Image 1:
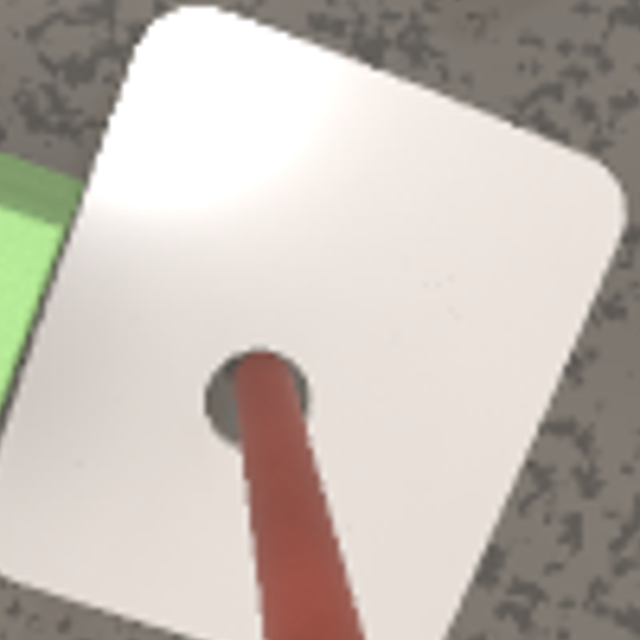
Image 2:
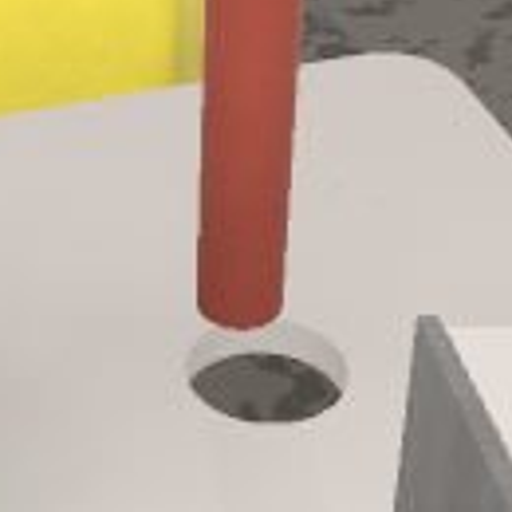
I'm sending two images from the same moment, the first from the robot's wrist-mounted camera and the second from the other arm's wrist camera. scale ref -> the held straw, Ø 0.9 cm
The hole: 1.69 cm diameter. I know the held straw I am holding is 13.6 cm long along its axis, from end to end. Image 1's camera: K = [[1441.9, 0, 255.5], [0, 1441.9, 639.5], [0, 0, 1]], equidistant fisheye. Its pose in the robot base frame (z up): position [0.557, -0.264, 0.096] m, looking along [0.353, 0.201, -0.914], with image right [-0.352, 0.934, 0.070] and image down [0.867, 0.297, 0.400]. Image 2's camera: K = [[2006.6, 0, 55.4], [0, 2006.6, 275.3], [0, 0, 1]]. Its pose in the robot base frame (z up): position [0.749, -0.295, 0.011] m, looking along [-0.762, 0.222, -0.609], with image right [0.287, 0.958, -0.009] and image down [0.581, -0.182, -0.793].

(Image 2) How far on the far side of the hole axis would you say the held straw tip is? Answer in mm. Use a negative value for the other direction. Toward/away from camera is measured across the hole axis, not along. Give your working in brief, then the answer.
Image 2: tip at (239, 301), hole at (266, 369)
Image 1: tip at (262, 380), hole at (258, 402)
Let g be the gap along the axis, d the offset away from image 2's camera, and s the offset to the right in image 2
s ≈ -3.2 mm
In image 2 it looks 6.8 mm out along the axis: 0.77 g + 0.64 d + 0.01 s = 6.8
In image 1 it looks 1.6 mm across the axis (right is positive): 0.86 d + 0.5 s = 1.6
Solving: g = 5.8 mm, d = 3.7 mm
Answer: +3.7
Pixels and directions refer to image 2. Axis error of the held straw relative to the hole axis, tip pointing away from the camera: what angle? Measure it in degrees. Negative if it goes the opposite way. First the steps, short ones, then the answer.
Tip at (239, 301)
30 mm back along its center line: (251, 56)
If it were straight, that would be at (254, 51)
The difference has a component of 4.6 px towards the camera
At about 5.54 px/mm, that's 4.6 / 5.54 = 0.8 mm
Its tail end leans asin(0.8 / 30) = 2° that way, so its tip points away from the camera
Answer: +2
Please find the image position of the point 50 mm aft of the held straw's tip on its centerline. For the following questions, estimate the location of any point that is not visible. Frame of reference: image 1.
(283, 483)
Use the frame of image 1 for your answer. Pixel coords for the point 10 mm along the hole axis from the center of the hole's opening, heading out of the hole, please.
(263, 418)
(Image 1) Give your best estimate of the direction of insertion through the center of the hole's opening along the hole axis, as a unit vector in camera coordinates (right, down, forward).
[-0.07, -0.40, 0.91]
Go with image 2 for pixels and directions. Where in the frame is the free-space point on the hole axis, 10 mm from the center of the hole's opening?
(271, 293)
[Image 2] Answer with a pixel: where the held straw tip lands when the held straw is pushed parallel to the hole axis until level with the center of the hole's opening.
(236, 345)
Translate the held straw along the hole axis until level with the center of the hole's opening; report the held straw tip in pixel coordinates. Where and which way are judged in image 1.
(259, 371)
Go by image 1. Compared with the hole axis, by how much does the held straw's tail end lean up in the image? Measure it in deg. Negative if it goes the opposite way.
-1
